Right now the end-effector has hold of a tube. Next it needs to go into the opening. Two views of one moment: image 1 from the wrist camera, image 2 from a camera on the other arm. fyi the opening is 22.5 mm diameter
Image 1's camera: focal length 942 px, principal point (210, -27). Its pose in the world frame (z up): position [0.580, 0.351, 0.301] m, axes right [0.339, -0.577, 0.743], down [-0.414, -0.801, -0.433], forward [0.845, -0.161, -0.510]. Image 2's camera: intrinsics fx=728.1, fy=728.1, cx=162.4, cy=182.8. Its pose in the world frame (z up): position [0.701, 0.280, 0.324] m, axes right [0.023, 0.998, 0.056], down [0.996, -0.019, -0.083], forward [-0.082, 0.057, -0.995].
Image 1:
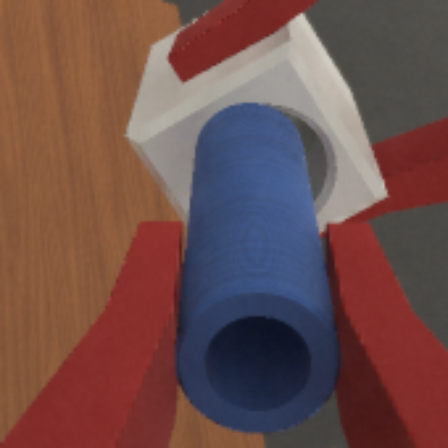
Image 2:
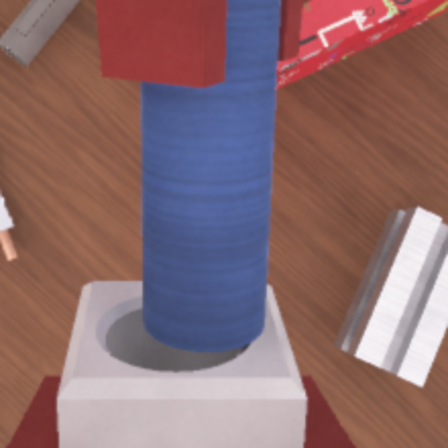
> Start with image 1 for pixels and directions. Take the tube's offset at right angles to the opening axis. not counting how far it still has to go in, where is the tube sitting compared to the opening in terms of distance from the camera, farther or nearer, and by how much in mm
nearer, 3.8 mm
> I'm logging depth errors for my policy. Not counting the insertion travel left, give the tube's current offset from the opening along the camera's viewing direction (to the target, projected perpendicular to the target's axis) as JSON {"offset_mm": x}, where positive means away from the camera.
{"offset_mm": -3.8}
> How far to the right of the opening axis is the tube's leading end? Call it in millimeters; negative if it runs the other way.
-3.1
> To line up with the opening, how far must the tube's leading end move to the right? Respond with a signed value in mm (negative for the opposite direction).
3.1
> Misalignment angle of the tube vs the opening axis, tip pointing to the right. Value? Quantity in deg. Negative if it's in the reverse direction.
0
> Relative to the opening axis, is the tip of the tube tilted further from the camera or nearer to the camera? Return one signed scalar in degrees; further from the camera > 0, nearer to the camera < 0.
0
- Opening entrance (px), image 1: (267, 170)
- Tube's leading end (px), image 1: (249, 154)
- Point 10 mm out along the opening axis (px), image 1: (269, 194)
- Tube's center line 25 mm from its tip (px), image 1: (251, 218)
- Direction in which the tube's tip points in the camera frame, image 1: [0.02, -0.21, 0.98]
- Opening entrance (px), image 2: (174, 328)
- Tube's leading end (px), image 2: (203, 320)
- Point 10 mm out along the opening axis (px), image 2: (174, 271)
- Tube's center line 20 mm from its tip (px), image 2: (205, 204)
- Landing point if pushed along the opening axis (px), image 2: (203, 325)
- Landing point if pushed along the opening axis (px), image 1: (249, 152)
